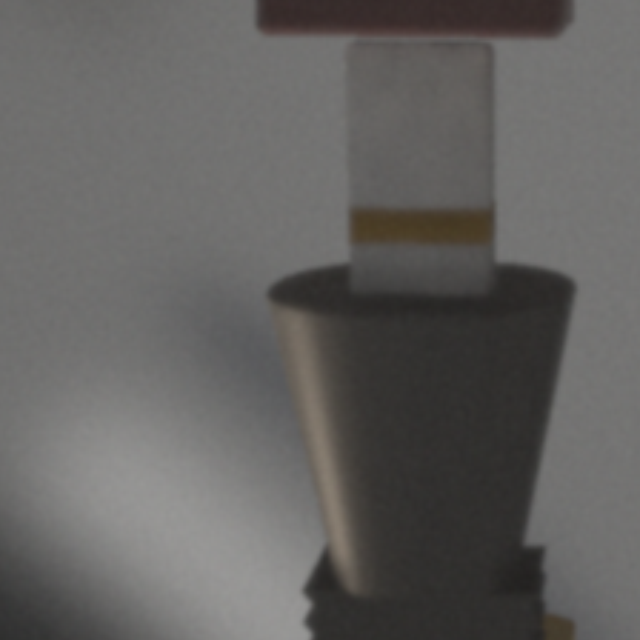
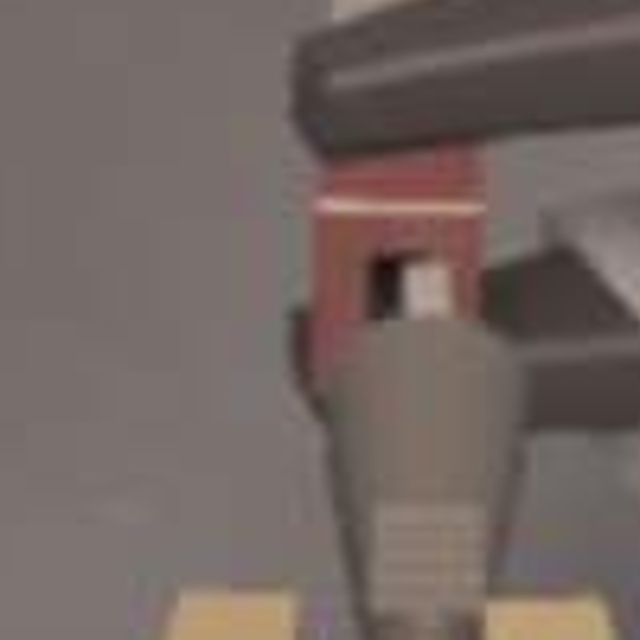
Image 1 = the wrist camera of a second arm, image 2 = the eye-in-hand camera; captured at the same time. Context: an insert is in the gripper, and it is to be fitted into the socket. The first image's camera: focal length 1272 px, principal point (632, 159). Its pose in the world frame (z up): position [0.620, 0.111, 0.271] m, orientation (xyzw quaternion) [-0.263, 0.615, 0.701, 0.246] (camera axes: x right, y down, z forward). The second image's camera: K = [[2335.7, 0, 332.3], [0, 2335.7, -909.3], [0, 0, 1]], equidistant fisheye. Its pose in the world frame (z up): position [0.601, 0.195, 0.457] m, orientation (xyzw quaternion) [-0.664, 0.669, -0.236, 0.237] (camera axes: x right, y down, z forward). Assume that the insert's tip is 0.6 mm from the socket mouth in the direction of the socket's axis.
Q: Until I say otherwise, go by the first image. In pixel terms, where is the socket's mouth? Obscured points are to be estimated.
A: (427, 31)
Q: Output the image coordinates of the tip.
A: (420, 43)
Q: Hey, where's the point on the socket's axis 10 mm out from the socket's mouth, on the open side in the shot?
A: (429, 188)
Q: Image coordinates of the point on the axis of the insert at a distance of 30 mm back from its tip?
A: (427, 507)
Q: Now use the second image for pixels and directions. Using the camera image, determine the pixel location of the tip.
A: (426, 311)
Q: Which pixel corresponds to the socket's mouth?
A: (396, 307)
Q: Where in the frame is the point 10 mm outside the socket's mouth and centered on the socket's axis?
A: (394, 381)
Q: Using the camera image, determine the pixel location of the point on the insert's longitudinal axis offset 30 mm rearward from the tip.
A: (425, 558)
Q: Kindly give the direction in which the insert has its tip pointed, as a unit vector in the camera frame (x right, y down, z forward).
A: [0.04, -0.04, 1.00]
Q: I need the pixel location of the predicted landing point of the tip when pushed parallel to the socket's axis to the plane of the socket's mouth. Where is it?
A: (426, 307)
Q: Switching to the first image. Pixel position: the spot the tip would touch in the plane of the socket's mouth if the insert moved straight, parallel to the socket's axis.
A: (420, 33)
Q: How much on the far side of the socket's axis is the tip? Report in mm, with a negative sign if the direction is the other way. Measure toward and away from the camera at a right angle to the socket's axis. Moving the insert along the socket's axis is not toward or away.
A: -2.1
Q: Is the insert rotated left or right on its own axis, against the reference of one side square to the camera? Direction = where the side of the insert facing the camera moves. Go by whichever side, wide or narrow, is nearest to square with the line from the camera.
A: left
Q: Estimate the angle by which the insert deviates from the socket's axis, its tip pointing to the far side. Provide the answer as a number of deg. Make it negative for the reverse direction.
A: 0
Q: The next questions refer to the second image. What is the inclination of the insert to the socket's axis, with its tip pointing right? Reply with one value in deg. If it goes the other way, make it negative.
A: 0
